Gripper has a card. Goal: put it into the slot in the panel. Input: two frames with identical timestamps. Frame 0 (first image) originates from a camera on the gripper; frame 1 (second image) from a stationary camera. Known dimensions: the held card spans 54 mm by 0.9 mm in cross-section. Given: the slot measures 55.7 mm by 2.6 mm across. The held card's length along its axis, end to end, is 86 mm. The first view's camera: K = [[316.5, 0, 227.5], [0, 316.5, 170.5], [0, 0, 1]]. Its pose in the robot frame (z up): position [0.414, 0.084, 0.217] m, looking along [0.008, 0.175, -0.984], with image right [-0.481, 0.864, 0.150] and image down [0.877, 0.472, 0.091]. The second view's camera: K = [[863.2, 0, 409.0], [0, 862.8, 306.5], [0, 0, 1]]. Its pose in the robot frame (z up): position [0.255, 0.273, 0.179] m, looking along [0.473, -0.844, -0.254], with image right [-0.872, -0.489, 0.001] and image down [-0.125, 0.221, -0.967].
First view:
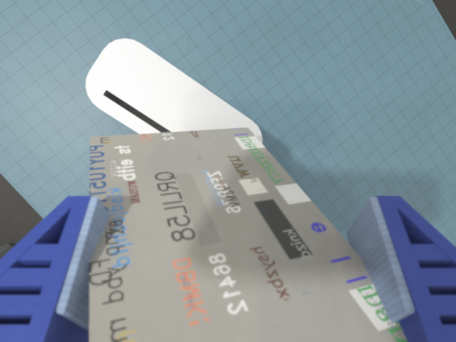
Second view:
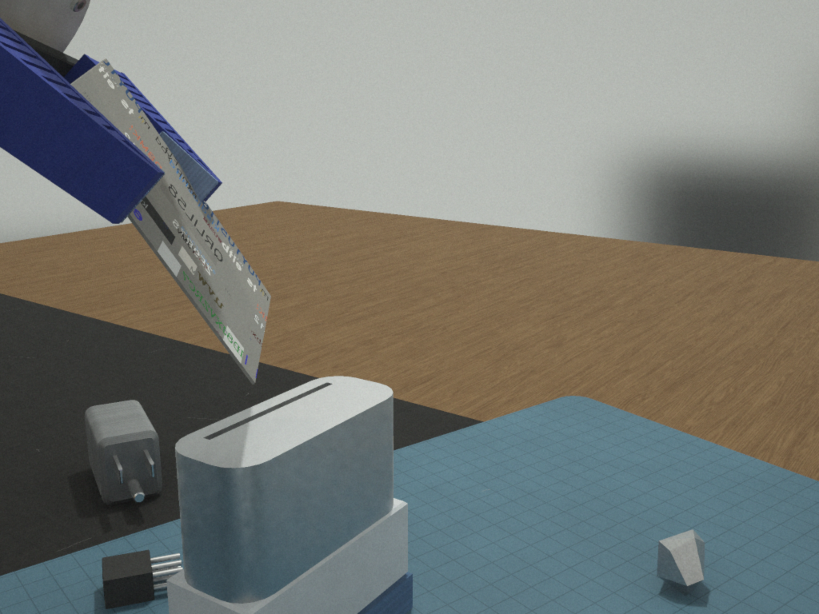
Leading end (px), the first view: [175, 132]
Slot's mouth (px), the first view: [164, 130]
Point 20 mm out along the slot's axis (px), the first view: [161, 129]
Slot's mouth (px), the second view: [273, 408]
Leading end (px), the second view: [262, 336]
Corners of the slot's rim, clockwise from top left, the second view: [202, 437], [326, 382], [333, 383], [209, 439]
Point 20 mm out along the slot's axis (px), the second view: [270, 346]
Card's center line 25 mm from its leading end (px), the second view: [214, 269]
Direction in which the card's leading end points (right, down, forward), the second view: [0.47, 0.78, 0.42]
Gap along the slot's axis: 24.6 mm
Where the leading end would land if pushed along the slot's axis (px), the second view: [266, 414]
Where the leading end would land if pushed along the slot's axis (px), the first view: [176, 134]

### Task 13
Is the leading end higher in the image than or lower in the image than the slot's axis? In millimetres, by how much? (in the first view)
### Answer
1.3 mm lower

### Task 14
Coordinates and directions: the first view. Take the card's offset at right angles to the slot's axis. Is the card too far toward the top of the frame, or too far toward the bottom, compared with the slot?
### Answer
Too far toward the bottom

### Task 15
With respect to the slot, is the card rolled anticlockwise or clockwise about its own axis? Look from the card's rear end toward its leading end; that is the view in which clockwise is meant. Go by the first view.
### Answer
Anticlockwise

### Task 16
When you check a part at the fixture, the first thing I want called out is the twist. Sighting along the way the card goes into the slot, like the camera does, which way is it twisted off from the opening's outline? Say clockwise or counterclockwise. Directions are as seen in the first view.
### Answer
counterclockwise

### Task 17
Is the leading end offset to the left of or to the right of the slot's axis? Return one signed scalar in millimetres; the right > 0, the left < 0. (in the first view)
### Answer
+4.9

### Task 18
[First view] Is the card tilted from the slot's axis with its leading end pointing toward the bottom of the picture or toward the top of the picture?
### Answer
Up

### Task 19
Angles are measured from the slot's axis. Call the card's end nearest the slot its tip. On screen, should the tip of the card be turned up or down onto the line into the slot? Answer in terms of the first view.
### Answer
down

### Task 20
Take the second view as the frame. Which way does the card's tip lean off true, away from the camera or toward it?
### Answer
Away
